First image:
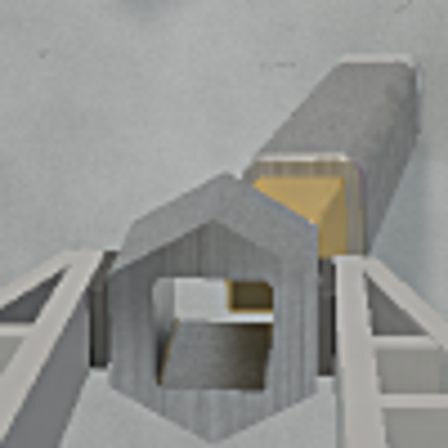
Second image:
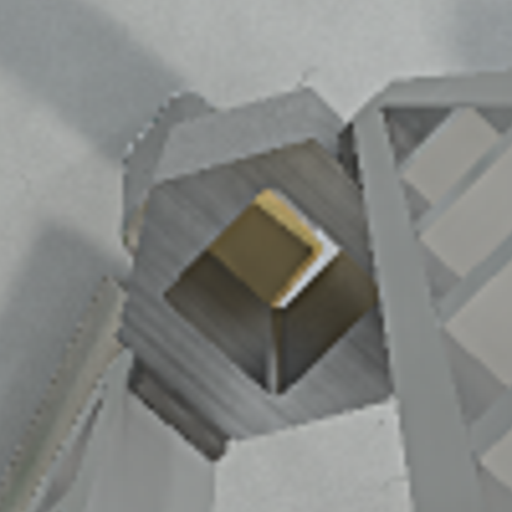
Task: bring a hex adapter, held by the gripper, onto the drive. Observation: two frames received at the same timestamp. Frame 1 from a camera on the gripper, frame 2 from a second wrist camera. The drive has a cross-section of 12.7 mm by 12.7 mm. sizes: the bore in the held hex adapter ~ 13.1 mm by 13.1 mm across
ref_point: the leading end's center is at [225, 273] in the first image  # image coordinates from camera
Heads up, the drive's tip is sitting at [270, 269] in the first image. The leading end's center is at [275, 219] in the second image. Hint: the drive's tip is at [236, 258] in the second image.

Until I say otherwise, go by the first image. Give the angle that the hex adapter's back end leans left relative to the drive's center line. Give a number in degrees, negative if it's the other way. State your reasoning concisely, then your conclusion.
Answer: Leading end at [225, 273]
20 mm back along its center line: [214, 326]
If it were straight, that would be at [184, 329]
The difference has a component of 29.4 px right
At about 8.63 px/mm, that's 29.4 / 8.63 = 3.4 mm
Its back end leans asin(3.4 / 20) = 10° that way, so its leading end points left
So: -10
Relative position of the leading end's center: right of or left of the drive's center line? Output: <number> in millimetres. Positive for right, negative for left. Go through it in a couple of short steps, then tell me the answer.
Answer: Leading end at [225, 273], drive at [270, 269]
Gap along the axis ≈ 2.2 mm
Pushed straight on, it lands at [229, 267]
Its miss has a component of 41.2 px left
Scale that way ≈ 7.67 px/mm
Offset = 41.2 / 7.67 = 5.4 mm
So: -5.4
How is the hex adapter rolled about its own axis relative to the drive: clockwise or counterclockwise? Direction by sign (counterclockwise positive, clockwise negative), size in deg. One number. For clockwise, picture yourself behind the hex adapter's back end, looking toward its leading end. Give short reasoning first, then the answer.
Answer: Across its leading end, its midline runs from [134, 270] to [317, 275]
Matched to the drive, that would run from [135, 276] to [316, 269]
So it's rolled about 4° clockwise
So: -4
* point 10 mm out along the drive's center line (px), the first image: [254, 295]
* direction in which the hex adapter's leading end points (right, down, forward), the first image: [0.01, -0.18, 0.98]
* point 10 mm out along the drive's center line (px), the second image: [243, 275]
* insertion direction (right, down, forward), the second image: [-0.10, -0.03, 0.99]
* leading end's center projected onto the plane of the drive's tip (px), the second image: [272, 216]
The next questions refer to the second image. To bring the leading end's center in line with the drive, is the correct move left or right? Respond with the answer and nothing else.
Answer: left
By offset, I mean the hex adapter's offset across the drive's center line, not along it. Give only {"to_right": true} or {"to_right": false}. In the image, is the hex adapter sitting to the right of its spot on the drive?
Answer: {"to_right": true}
